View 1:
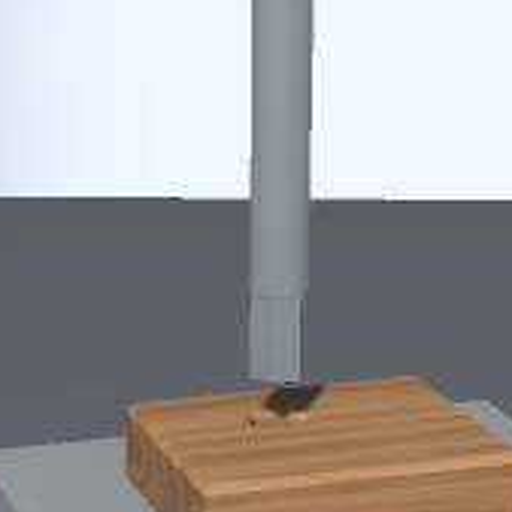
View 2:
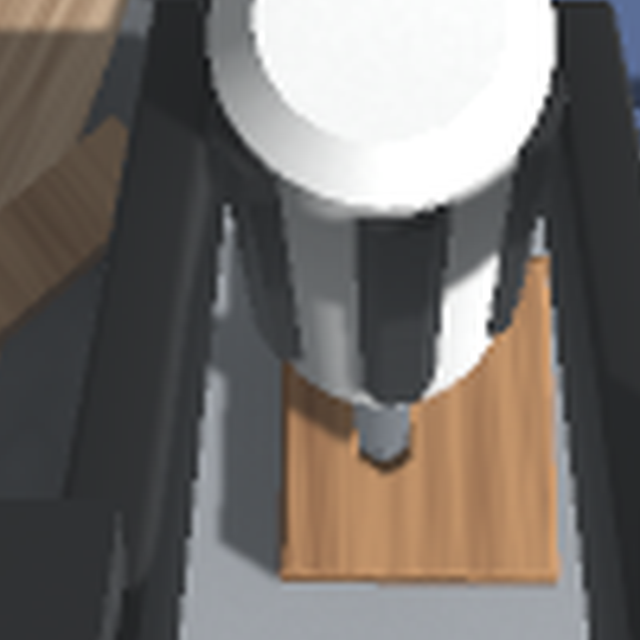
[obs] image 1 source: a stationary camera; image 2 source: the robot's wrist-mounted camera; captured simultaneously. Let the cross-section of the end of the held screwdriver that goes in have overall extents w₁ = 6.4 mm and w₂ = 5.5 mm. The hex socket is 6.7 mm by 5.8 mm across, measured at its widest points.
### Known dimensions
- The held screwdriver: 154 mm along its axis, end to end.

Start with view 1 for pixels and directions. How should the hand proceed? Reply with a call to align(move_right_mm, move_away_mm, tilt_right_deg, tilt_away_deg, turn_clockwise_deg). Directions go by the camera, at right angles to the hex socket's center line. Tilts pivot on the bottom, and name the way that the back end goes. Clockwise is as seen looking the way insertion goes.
align(-0.1, 0.0, 0, 0, 0)
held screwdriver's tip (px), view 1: [277, 379]
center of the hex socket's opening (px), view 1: [276, 419]
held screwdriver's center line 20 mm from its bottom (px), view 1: [280, 196]
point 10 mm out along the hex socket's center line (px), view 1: [276, 330]
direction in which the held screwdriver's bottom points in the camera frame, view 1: [0.02, 0.89, 0.45]
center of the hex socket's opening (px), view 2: [382, 440]
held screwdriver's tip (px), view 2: [382, 433]
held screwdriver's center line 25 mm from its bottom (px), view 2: [382, 393]
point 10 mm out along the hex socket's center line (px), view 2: [382, 426]
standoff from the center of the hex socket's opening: 4.5 mm
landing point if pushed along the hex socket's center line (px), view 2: [382, 439]
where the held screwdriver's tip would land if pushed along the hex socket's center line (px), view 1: [277, 418]
